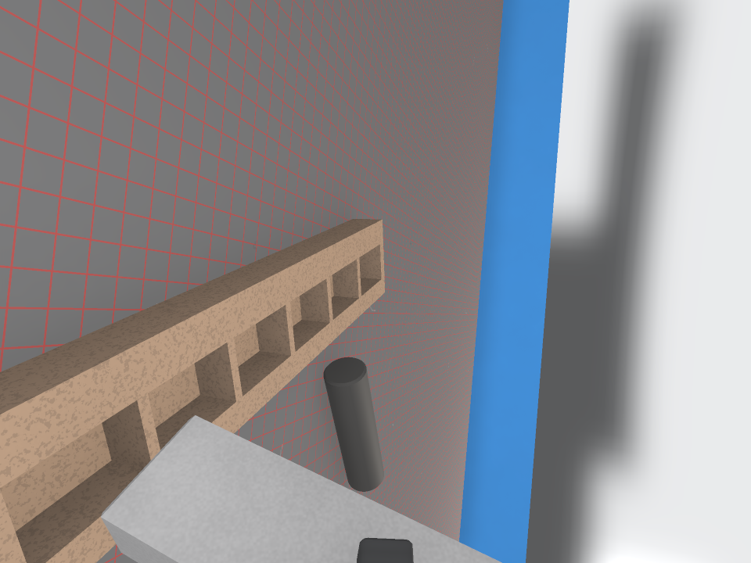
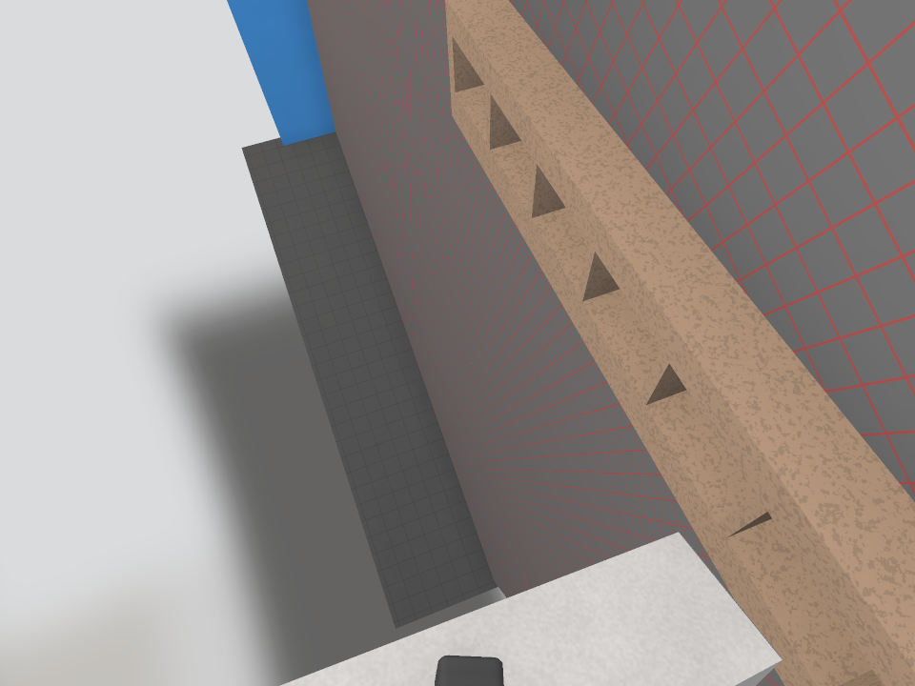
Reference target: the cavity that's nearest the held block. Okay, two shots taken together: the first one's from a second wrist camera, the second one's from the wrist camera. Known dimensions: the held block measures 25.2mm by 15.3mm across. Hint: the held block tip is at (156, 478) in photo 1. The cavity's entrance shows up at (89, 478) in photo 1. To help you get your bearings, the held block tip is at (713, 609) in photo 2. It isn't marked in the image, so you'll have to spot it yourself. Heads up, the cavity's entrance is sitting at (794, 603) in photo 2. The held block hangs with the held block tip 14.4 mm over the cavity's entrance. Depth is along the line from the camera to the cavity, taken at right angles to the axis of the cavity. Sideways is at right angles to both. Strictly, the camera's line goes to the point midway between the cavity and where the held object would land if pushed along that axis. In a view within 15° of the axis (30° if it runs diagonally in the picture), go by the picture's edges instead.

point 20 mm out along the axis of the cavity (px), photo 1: (160, 499)
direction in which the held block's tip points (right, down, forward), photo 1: [-0.91, -0.32, 0.26]
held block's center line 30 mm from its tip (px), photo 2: (579, 672)
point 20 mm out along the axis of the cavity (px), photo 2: (701, 646)
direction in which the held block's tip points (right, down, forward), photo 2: [0.91, -0.18, 0.37]
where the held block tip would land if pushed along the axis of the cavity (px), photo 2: (779, 580)
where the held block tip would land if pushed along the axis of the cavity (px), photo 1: (106, 464)
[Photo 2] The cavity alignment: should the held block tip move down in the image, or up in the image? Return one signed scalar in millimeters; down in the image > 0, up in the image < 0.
+4.4
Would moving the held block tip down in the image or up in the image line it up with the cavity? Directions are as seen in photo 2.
down
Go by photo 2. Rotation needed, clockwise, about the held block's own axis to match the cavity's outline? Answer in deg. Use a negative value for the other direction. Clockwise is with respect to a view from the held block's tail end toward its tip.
+16
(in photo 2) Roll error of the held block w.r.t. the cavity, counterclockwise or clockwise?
counterclockwise
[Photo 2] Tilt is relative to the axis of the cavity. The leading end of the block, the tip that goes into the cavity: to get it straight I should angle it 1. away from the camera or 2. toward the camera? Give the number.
2
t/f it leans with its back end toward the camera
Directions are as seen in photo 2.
true
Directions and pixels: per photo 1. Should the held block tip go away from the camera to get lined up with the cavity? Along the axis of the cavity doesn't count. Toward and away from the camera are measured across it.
no
